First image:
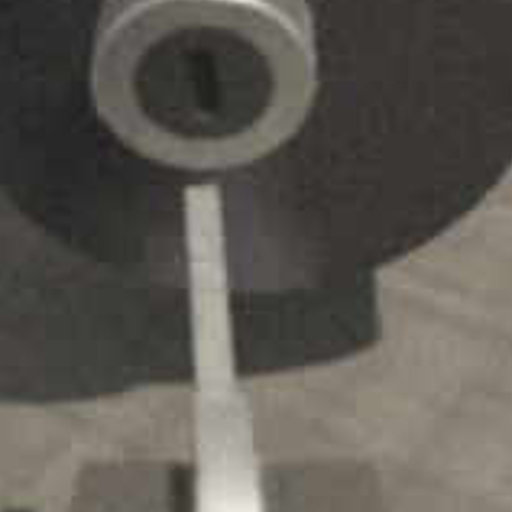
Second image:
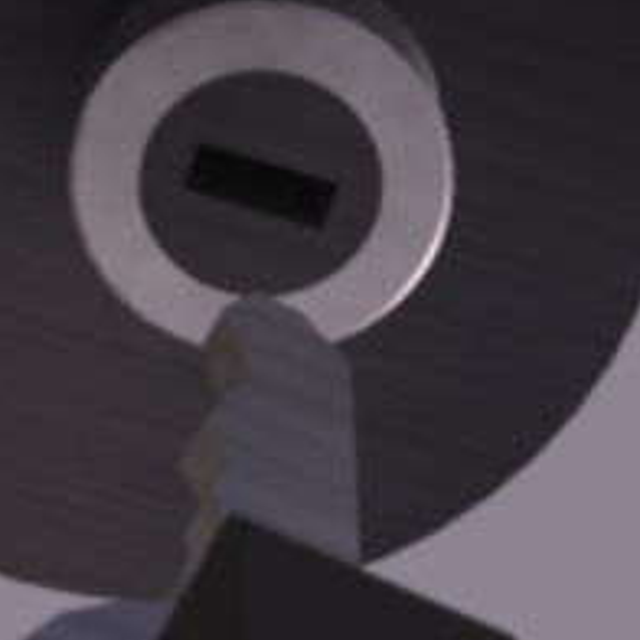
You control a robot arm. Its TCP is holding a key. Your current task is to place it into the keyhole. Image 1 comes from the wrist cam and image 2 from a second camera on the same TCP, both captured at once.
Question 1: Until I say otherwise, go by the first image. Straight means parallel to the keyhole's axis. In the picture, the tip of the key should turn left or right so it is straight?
right

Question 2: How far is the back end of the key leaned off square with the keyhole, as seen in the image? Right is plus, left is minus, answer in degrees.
3°

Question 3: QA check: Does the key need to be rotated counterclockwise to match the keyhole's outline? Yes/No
Yes

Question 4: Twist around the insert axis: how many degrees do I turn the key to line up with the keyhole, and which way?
8°, counterclockwise
